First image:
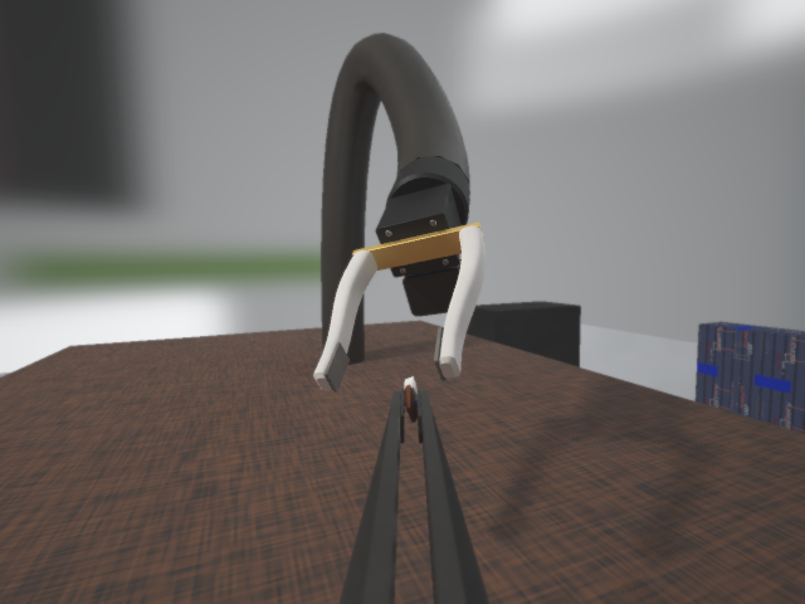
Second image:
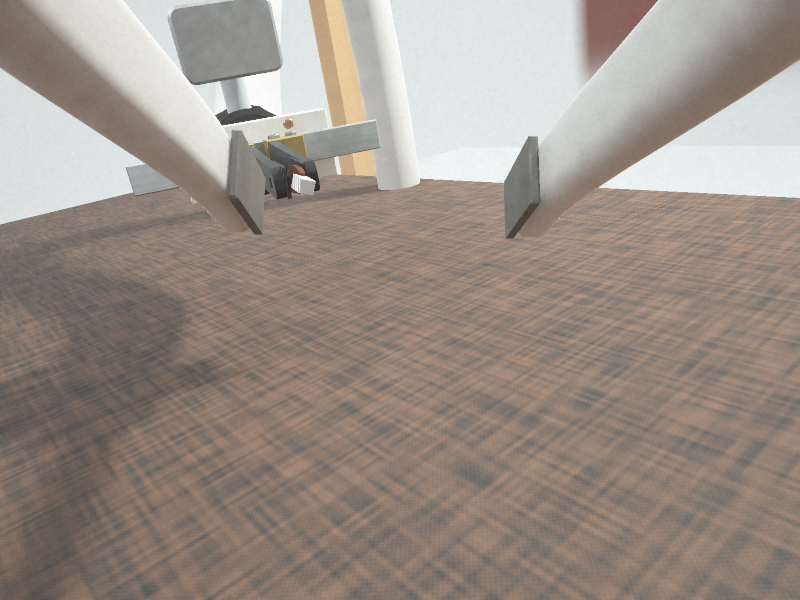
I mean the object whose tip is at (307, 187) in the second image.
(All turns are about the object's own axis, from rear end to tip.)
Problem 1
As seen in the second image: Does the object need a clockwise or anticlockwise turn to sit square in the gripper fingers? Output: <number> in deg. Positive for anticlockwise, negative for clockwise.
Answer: 22
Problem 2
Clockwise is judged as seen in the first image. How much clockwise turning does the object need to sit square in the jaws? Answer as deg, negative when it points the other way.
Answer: 22
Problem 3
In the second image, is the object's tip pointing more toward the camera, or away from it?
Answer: toward
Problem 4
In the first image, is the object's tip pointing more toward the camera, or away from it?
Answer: away
